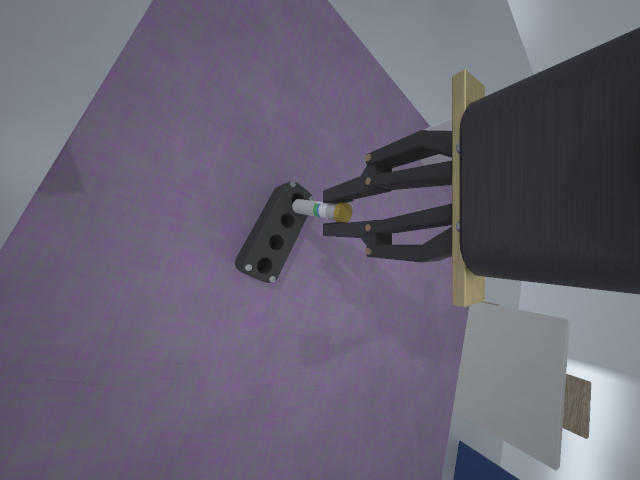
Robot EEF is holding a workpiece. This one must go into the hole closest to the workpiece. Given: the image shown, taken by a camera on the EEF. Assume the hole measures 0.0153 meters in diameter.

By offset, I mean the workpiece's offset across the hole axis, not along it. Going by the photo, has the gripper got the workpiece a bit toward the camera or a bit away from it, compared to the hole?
A bit toward the camera, 5.1 mm.
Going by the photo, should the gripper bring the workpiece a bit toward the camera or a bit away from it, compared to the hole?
A bit away from the camera, 5.1 mm.
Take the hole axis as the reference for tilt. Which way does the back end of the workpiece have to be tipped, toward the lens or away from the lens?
Toward the lens
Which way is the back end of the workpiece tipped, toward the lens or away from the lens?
Away from the lens
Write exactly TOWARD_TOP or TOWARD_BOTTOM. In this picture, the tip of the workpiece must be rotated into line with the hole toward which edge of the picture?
TOWARD_BOTTOM
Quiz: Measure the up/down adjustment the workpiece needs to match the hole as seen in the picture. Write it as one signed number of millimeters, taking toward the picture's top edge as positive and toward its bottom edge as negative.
+5.6 mm
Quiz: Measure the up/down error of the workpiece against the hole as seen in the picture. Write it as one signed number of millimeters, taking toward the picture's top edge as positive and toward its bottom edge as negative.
-5.6 mm
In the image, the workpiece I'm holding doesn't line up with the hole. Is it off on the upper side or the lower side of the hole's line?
lower
